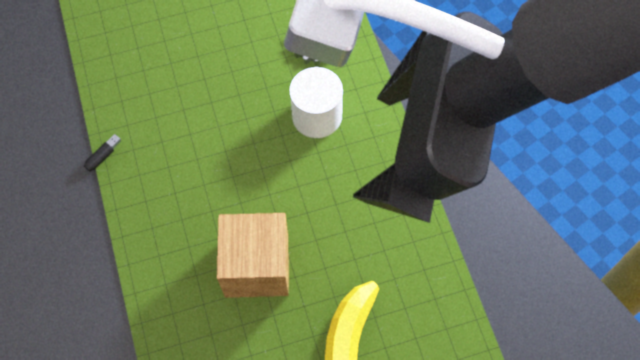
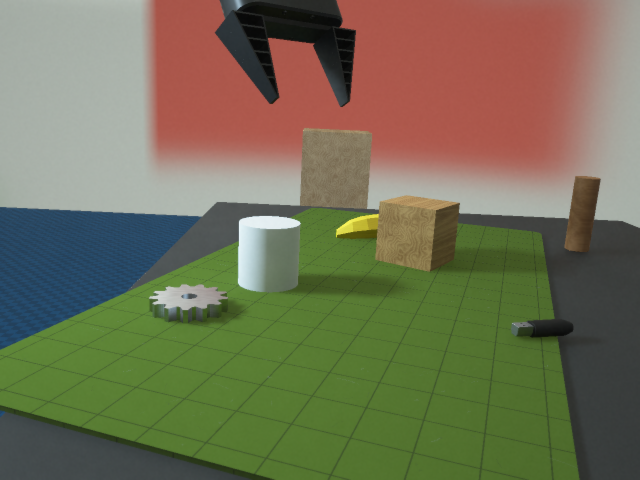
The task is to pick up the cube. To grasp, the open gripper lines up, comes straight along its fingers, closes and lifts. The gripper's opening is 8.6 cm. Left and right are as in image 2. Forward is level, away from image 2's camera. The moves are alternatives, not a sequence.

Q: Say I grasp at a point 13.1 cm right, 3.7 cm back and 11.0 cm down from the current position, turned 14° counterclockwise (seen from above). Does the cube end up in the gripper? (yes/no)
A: yes

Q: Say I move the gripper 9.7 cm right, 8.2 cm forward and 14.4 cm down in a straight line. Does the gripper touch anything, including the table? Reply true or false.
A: true

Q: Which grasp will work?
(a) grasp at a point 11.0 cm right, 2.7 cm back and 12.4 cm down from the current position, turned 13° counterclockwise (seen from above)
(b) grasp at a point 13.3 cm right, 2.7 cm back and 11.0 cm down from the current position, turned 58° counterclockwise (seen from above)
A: (a)

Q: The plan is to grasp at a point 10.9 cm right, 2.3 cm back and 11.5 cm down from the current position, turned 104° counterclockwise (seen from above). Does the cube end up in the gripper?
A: Yes

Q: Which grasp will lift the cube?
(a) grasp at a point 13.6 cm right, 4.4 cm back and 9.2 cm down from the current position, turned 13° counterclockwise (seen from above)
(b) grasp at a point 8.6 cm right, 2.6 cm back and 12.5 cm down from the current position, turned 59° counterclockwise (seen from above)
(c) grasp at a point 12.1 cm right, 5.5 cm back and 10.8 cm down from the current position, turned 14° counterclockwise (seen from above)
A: (a)

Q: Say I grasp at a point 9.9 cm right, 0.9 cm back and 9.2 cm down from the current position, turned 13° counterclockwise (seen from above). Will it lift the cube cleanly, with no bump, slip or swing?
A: Yes.

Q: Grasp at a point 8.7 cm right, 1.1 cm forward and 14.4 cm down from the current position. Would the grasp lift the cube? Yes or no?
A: No

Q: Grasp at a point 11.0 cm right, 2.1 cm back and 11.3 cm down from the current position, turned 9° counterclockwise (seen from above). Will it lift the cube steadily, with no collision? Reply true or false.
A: true

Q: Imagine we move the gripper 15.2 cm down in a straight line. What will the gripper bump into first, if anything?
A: The table

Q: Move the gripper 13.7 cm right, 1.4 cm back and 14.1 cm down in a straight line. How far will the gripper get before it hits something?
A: About 16.3 cm
